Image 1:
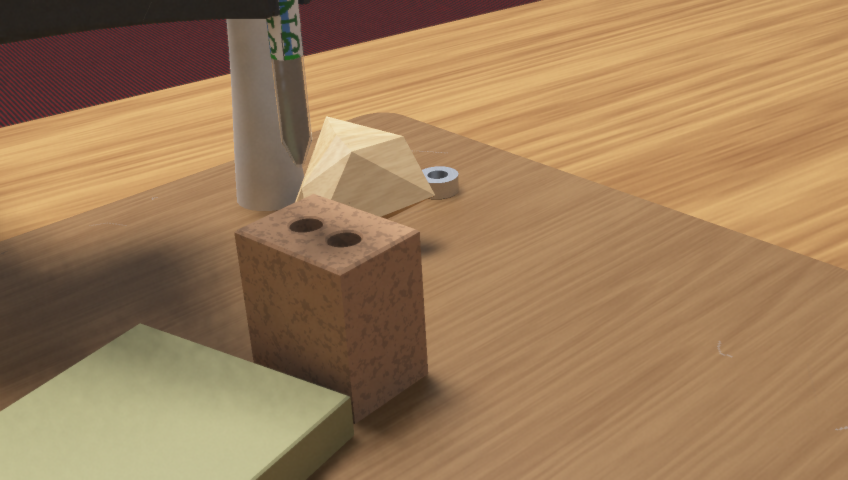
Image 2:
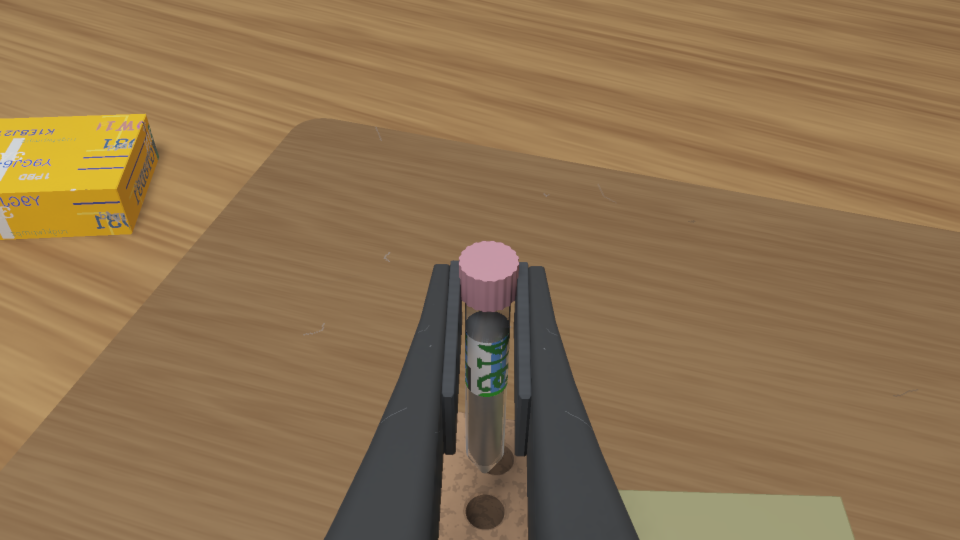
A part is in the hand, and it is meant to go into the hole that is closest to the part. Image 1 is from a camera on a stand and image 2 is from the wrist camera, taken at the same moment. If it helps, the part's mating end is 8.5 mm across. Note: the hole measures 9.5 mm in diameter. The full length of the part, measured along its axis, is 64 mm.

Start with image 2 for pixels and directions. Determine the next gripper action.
It's lined up and straight, so slide it straight in.
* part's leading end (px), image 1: [299, 166]
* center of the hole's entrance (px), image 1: [305, 224]
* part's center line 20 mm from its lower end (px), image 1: [291, 97]
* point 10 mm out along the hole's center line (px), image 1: [302, 191]
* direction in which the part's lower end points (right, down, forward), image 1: [0.05, 0.89, 0.45]
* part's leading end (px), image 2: [484, 469]
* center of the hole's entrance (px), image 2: [485, 510]
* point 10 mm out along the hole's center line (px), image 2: [485, 487]
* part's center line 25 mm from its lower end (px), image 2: [485, 400]
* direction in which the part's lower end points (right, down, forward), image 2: [-0.01, 0.74, 0.67]
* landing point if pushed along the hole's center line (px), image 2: [483, 511]
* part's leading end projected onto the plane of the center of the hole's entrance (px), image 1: [306, 223]
